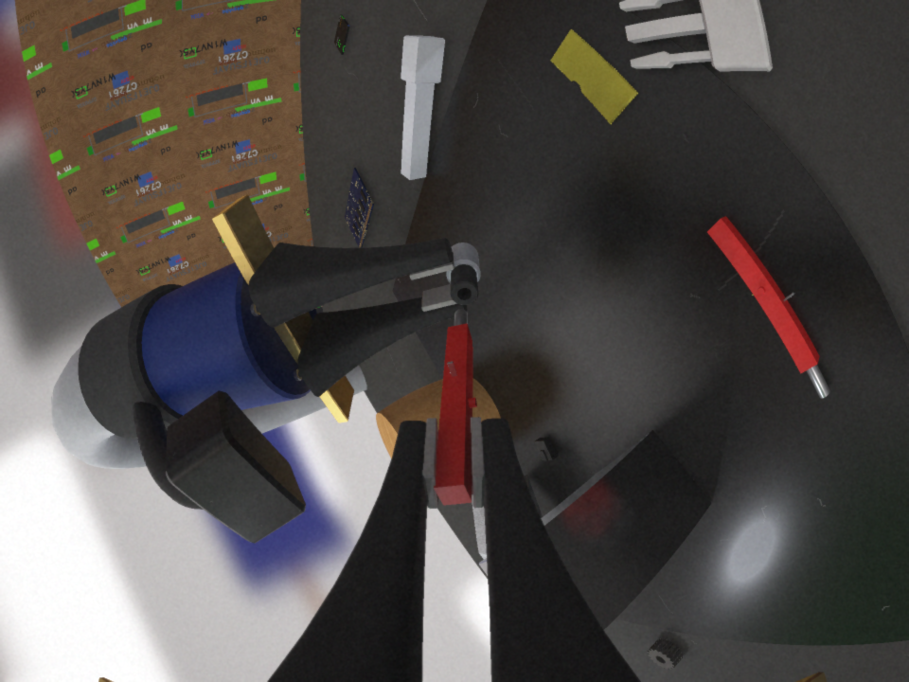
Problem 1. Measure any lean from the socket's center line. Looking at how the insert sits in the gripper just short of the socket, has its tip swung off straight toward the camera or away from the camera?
Its tip has swung 3.2° away from the camera.
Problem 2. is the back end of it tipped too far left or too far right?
left
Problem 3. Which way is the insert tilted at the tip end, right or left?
Right
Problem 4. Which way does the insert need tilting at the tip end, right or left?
Left
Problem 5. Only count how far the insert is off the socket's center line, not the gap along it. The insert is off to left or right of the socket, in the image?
Left
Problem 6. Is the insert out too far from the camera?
Yes
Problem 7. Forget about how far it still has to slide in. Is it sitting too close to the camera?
No
